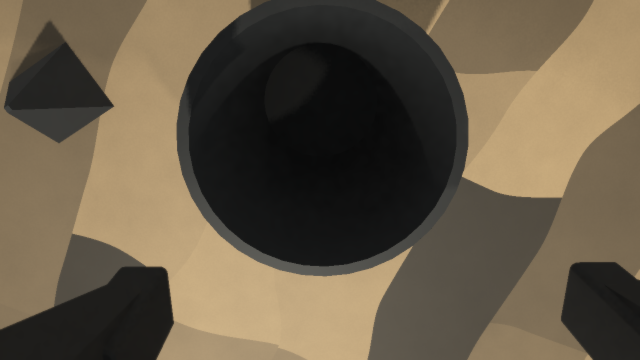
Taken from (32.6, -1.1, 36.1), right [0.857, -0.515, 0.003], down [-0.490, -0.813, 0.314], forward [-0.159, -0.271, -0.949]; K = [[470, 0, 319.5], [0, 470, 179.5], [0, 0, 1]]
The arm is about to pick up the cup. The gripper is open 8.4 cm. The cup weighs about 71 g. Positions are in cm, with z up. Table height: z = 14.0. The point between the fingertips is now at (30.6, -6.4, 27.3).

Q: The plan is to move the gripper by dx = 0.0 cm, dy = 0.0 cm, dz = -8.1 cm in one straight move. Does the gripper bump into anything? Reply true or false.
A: true

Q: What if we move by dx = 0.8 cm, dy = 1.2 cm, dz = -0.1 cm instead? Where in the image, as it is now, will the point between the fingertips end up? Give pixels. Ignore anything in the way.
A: (372, 232)

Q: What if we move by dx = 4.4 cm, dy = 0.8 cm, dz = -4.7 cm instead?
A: (471, 117)

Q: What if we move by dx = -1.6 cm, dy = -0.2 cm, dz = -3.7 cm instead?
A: (312, 256)
